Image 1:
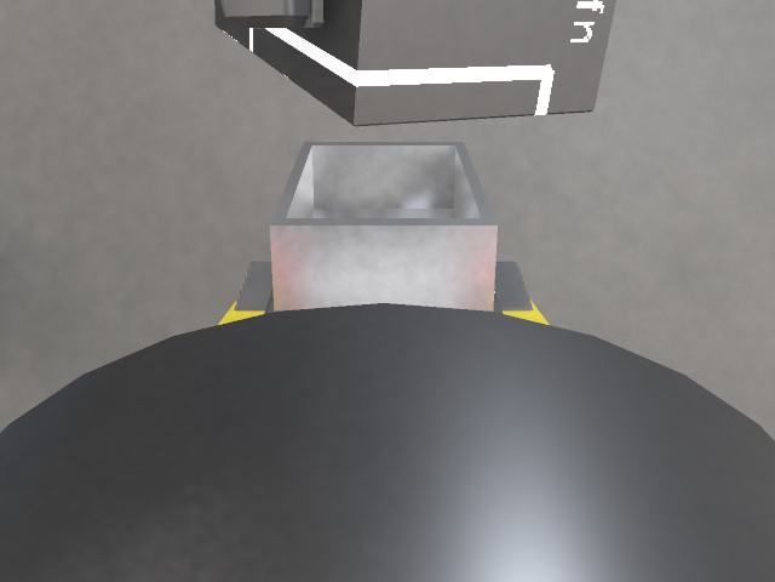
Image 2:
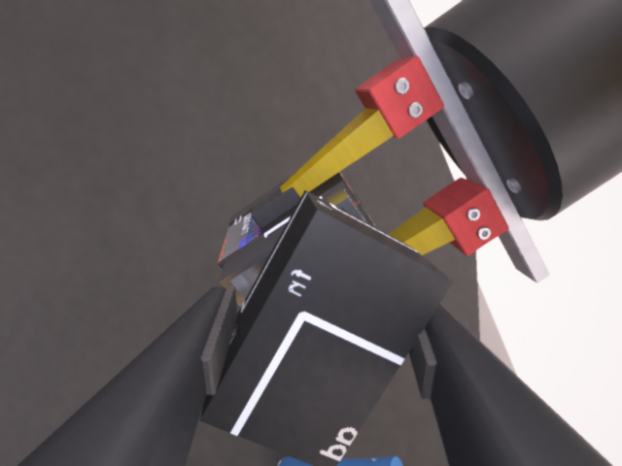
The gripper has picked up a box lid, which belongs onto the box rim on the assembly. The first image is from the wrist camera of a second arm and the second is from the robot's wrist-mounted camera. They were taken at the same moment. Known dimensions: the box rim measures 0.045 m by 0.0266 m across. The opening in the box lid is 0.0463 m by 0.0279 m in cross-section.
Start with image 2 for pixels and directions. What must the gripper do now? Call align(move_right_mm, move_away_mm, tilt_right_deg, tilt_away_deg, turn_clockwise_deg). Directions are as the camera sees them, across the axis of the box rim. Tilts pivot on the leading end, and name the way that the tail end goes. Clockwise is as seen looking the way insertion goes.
align(0.0, -0.1, -3, 7, 27)

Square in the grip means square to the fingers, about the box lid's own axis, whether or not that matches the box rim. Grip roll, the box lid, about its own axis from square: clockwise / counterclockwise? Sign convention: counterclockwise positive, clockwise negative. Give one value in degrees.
-29
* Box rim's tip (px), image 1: [383, 176]
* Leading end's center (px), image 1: [382, 64]
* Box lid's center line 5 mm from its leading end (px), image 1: [386, 26]
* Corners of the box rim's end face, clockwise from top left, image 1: [303, 142], [463, 142], [497, 225], [269, 225]
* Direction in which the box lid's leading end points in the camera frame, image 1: [-0.09, 0.88, 0.46]
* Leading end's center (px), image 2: [311, 301]
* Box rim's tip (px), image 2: [307, 274]
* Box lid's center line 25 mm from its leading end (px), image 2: [324, 349]
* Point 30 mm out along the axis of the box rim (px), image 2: [316, 333]
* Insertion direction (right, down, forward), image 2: [-0.06, -0.35, 0.93]
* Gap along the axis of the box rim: 15.4 mm
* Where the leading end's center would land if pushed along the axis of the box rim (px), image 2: [307, 274]
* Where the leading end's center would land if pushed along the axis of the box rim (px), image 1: [382, 176]
